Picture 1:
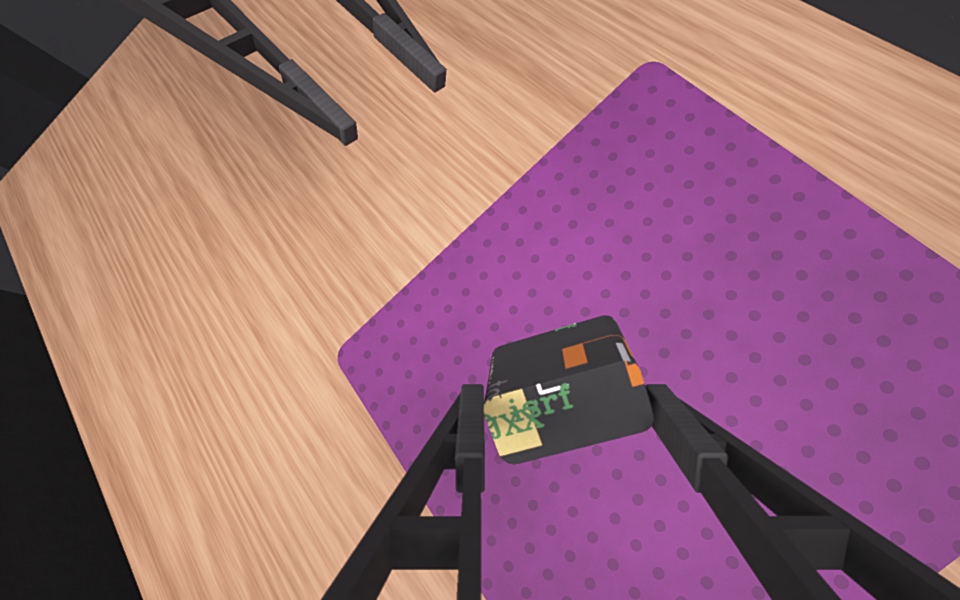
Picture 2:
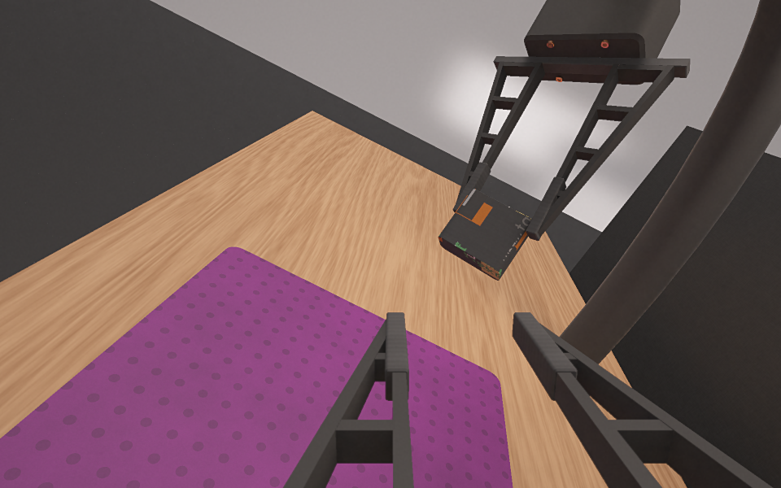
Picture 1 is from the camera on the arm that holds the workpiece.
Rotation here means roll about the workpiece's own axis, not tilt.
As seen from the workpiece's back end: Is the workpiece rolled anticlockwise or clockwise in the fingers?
Anticlockwise

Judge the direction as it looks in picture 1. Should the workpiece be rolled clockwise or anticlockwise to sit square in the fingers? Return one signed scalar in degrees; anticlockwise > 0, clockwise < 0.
-19.5
